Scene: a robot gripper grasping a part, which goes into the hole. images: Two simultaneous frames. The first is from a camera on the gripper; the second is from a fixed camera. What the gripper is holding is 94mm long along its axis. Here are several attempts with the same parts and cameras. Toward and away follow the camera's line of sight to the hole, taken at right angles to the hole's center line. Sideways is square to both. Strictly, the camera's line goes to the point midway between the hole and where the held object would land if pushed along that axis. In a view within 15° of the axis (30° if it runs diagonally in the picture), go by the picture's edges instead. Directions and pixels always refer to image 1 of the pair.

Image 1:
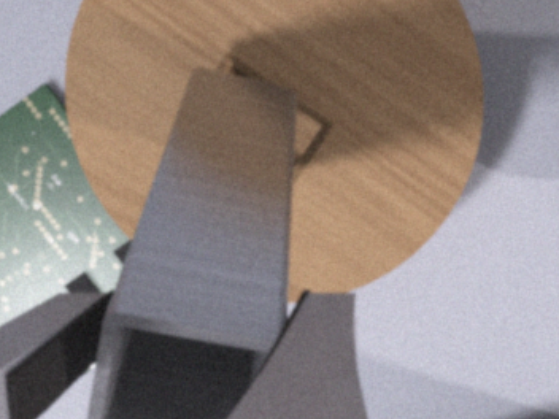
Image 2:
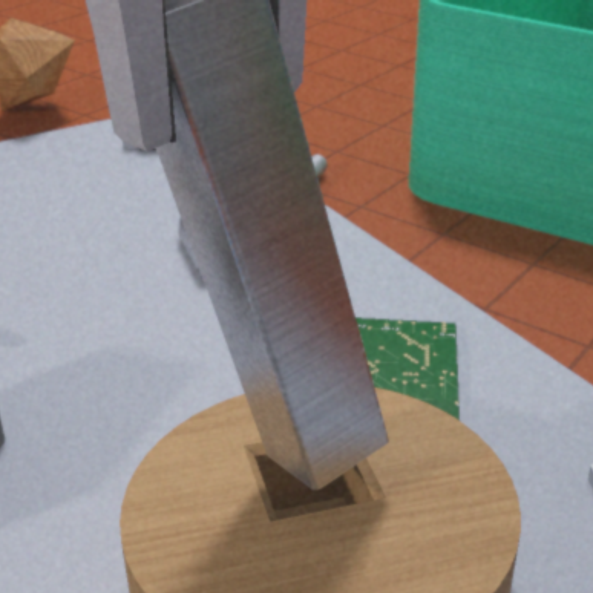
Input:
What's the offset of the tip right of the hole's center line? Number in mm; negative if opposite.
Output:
-0.5

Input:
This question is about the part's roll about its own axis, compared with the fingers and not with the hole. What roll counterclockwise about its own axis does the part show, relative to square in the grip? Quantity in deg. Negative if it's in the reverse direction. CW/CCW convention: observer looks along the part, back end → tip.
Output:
-16.1

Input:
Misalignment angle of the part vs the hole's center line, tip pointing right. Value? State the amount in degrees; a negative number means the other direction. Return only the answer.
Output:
-6.9

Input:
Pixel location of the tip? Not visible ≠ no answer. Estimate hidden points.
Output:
(235, 126)

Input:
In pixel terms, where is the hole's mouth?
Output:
(247, 139)

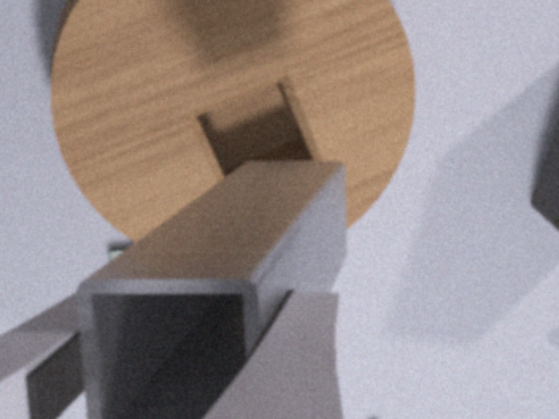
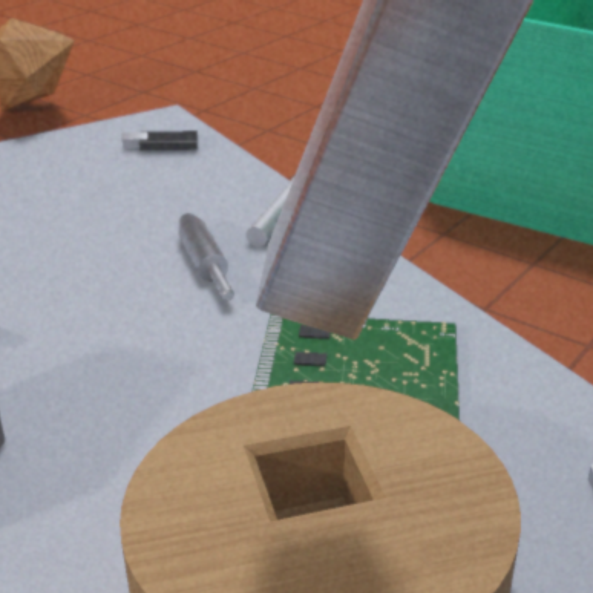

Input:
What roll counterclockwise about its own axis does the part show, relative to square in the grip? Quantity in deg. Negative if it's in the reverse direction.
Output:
0.0

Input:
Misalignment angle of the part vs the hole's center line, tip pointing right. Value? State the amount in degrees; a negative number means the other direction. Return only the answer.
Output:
12.5

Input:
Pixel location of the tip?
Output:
(295, 211)

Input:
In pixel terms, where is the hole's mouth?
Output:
(257, 141)

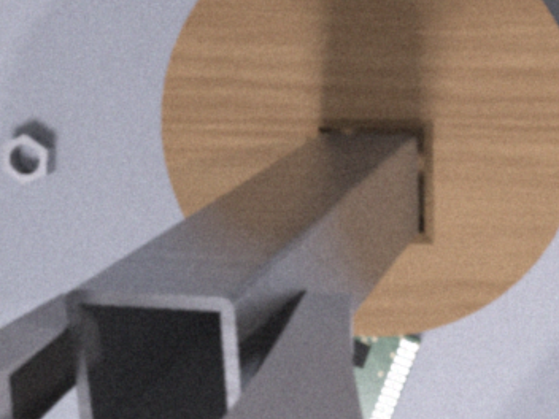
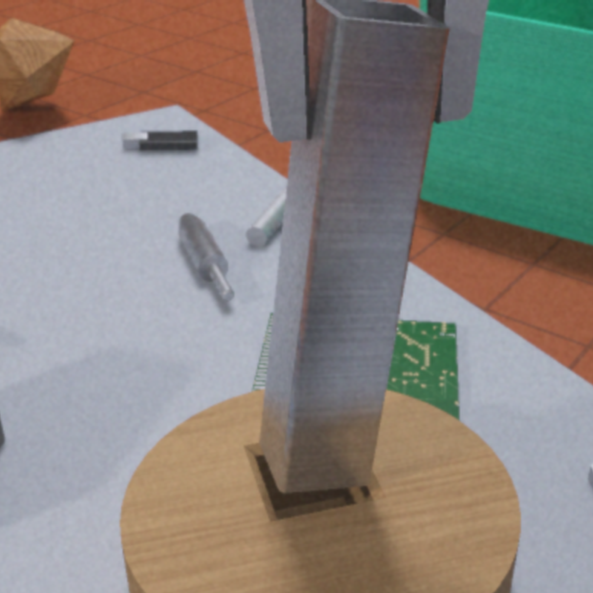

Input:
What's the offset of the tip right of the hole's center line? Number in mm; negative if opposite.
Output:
-0.2

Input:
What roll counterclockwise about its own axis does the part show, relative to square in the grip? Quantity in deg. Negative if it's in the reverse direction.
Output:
0.5

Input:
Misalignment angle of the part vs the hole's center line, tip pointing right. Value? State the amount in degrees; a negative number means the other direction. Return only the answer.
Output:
8.1

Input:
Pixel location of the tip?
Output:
(367, 184)

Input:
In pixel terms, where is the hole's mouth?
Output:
(370, 182)

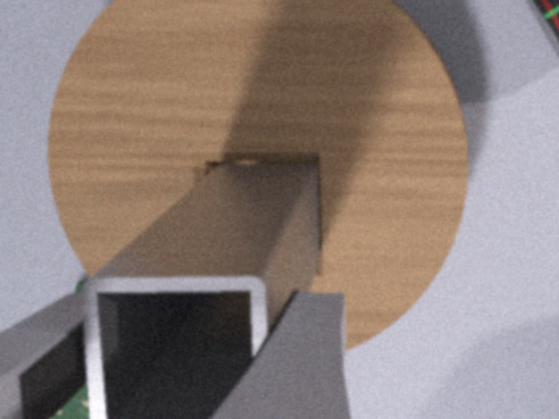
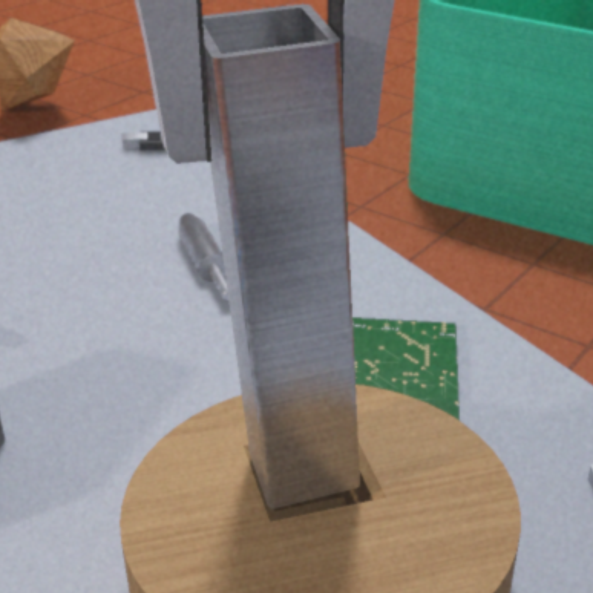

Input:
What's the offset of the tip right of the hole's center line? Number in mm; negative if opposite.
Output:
2.2

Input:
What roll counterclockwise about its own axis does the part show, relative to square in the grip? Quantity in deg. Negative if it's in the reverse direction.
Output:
-0.2

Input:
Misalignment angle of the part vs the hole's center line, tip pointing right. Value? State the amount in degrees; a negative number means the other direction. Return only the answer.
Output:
-3.8

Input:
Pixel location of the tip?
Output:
(267, 214)

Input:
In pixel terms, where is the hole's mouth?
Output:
(258, 215)

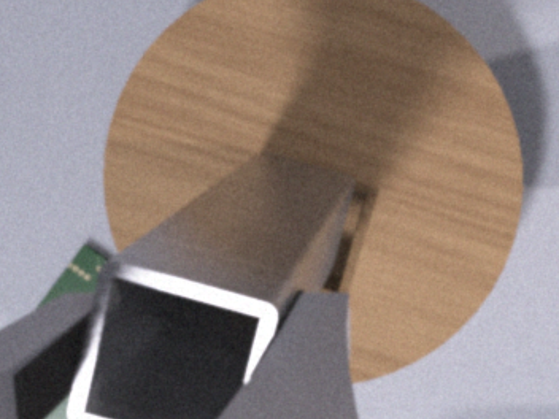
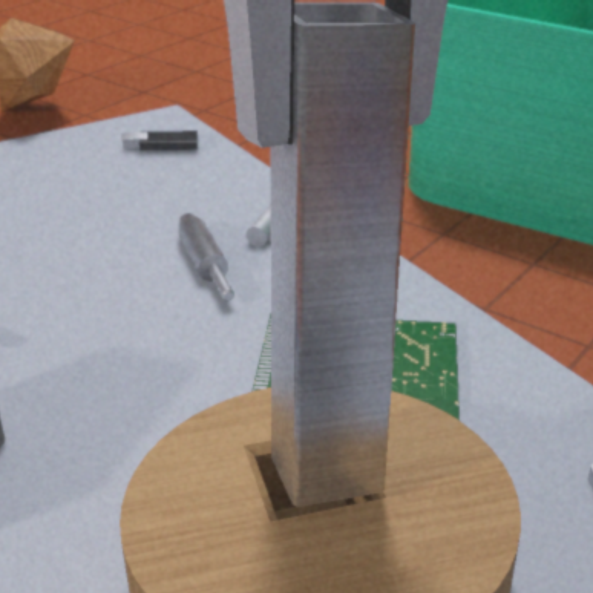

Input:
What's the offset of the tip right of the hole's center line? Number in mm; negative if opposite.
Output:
-1.0

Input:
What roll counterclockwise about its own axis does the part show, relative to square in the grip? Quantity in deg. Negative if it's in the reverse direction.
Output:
-16.3

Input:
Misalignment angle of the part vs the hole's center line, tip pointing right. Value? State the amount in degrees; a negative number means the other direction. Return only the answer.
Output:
4.3

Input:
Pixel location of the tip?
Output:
(295, 211)

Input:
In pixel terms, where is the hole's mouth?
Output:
(301, 230)

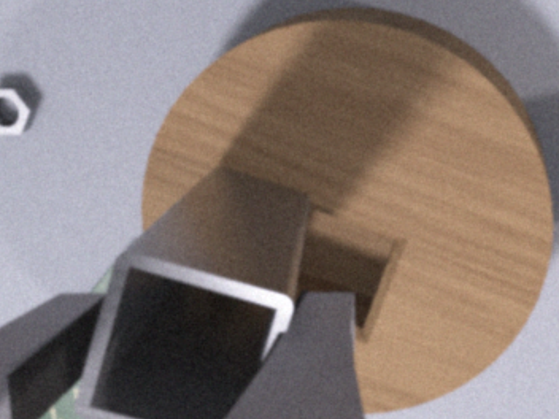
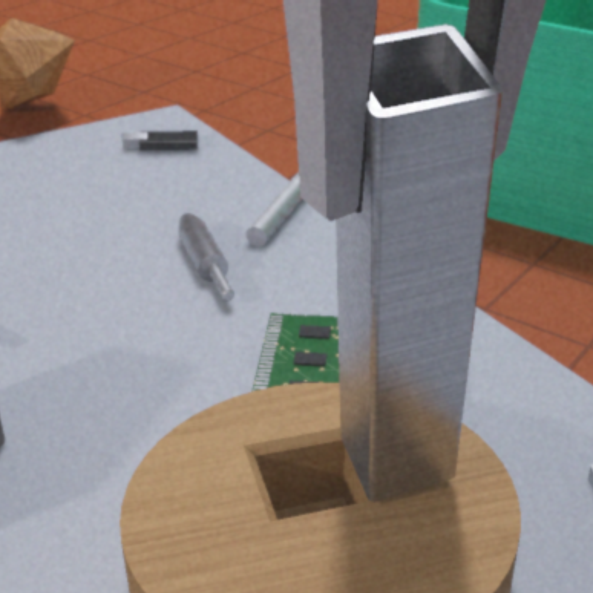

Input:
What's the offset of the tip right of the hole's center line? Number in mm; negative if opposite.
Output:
-18.3

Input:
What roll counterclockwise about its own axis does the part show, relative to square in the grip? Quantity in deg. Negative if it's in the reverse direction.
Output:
-18.1

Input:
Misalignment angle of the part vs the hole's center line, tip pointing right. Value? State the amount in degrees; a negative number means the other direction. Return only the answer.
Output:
-3.0

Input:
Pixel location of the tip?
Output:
(248, 227)

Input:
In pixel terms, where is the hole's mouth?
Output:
(329, 271)
